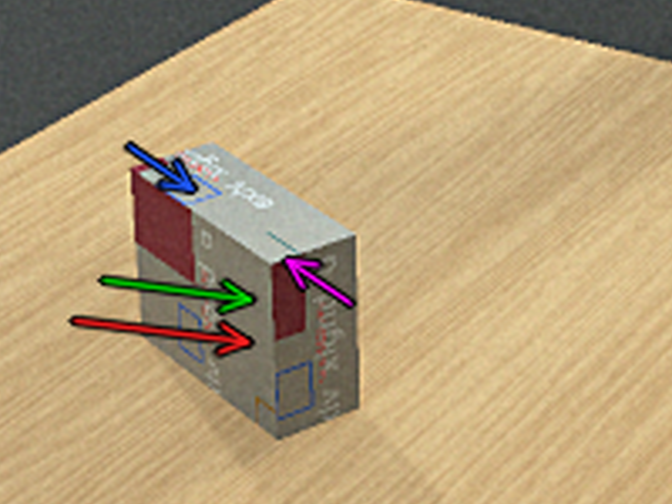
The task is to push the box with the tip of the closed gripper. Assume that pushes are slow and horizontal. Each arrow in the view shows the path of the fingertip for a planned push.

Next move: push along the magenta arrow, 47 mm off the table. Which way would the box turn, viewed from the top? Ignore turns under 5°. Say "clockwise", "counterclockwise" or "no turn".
no turn
